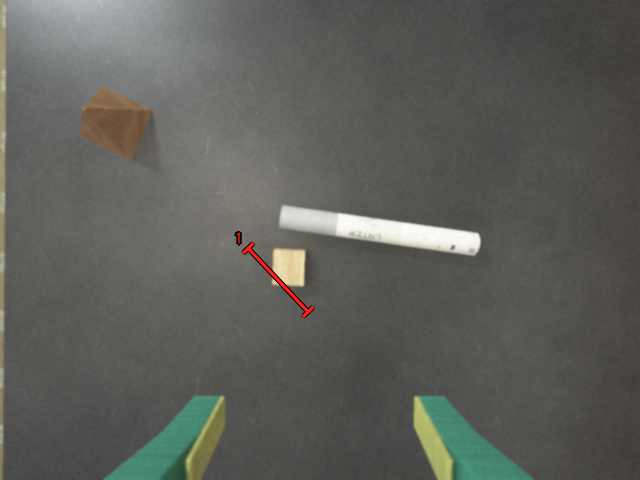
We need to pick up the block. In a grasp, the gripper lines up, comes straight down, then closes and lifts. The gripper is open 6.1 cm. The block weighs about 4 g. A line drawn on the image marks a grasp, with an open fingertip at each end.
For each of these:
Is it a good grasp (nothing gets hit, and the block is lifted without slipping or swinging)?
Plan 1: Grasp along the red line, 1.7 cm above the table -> No
